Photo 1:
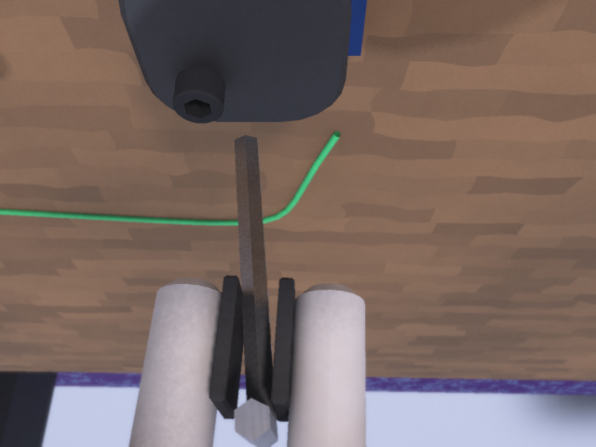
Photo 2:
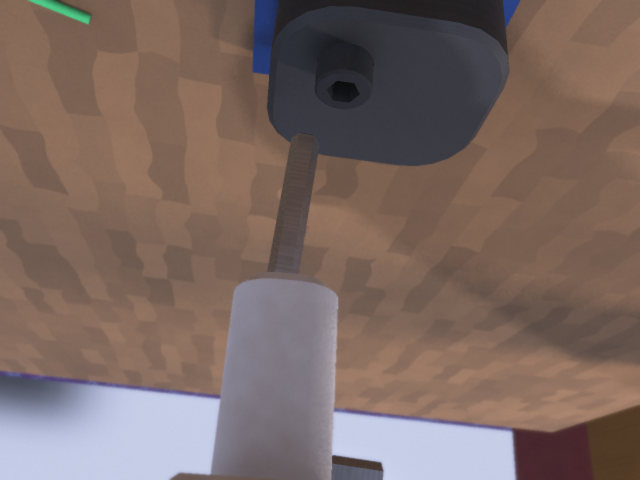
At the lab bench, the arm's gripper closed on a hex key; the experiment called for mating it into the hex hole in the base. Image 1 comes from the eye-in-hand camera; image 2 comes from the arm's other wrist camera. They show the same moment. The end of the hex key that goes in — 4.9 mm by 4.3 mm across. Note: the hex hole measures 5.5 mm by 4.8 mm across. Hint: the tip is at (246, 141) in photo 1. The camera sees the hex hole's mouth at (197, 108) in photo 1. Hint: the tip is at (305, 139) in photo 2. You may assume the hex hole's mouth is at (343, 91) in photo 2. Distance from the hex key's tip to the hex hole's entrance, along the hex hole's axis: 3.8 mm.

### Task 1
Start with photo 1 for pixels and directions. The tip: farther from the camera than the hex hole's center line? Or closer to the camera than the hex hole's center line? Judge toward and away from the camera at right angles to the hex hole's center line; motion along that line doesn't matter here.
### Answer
farther
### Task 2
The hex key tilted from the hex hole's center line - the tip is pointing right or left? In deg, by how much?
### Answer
6.0° left
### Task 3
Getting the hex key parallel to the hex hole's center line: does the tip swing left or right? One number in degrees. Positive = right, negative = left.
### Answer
6.0
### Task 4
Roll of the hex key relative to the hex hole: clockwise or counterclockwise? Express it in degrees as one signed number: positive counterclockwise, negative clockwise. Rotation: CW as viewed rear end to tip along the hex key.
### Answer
0.0
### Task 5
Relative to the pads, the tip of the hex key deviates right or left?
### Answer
left
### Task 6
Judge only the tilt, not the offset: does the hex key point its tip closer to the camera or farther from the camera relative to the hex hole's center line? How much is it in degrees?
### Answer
1.9° closer
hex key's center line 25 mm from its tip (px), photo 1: (253, 263)
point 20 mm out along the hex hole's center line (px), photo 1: (186, 201)
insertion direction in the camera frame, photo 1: [0.01, -0.88, 0.47]
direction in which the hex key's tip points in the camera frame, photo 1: [-0.09, -0.90, 0.42]
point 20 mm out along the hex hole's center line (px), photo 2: (335, 197)
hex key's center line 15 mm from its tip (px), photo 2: (292, 218)
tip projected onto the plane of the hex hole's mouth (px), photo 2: (307, 121)
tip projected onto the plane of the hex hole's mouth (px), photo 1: (247, 125)
